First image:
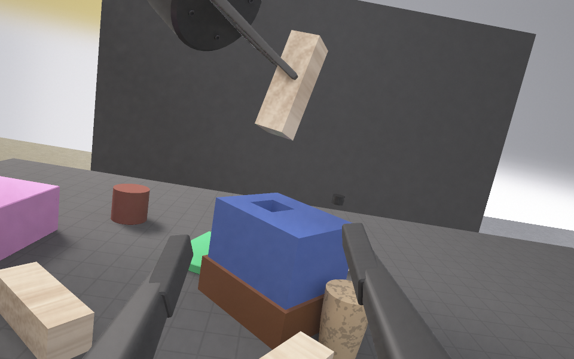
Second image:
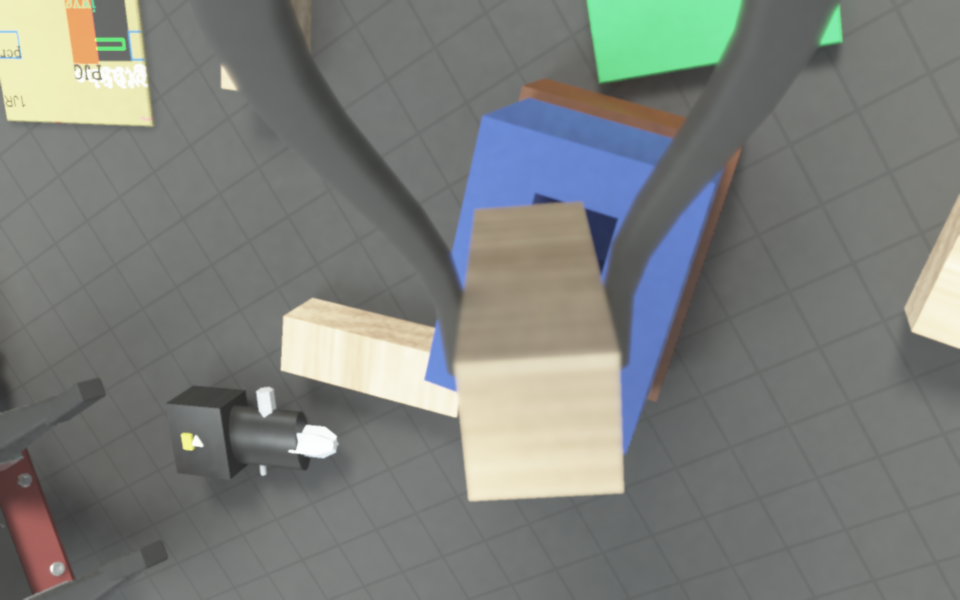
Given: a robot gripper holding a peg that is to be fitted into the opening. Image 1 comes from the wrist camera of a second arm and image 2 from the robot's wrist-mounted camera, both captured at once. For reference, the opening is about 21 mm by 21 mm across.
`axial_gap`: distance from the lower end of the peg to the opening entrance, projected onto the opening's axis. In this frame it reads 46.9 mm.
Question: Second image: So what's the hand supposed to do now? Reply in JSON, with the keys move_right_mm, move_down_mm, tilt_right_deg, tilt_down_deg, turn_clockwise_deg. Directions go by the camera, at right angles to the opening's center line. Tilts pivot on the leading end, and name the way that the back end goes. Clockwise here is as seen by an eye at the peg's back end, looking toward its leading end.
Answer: {"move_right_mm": -4.3, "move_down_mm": 10.5, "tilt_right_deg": -16, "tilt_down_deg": -4, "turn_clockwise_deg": 17}
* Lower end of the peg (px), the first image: [274, 132]
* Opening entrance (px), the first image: [272, 205]
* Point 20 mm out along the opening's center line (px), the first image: [277, 176]
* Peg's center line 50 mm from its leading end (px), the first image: [301, 61]
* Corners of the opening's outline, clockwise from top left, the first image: [250, 202], [272, 199], [294, 209], [272, 212]
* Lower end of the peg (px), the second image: [531, 255]
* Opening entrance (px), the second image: [565, 246]
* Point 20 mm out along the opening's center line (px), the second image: [544, 268]
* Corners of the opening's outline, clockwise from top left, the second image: [534, 192], [618, 218], [594, 298], [514, 272]
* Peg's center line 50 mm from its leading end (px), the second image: [538, 375]
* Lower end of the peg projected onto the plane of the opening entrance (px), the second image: [584, 204]
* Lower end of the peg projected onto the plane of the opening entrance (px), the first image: [263, 200]
